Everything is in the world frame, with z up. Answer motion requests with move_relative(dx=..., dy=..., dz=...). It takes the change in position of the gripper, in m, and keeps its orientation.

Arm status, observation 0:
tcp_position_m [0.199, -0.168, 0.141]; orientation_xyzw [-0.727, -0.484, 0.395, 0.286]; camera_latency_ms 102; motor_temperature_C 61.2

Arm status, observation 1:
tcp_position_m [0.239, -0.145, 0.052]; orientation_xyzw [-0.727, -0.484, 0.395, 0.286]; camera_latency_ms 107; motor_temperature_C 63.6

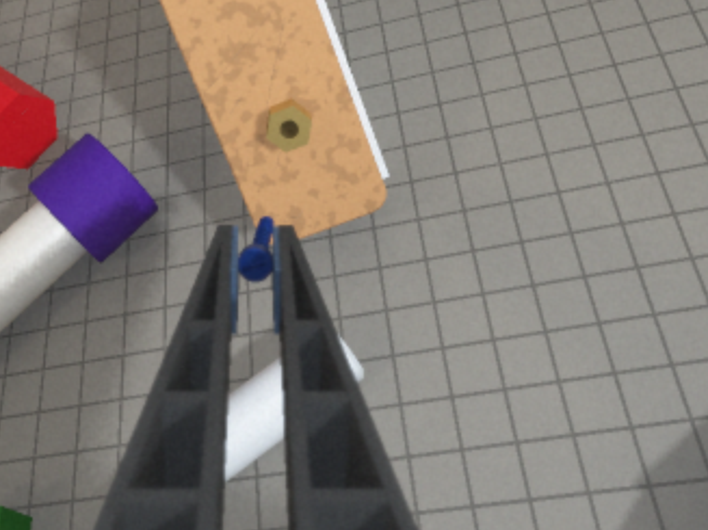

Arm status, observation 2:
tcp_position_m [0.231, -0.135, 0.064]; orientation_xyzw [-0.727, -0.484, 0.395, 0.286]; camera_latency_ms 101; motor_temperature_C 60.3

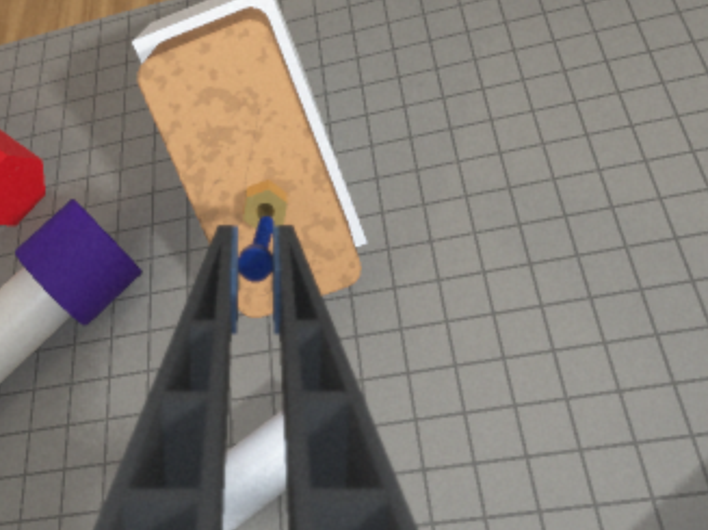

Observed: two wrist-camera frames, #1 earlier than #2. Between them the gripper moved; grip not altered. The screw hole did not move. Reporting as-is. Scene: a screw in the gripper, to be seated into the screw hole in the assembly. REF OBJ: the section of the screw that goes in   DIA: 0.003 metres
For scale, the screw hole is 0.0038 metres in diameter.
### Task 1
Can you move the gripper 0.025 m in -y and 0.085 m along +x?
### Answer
move_relative(dx=0.085, dy=-0.025, dz=0.000)
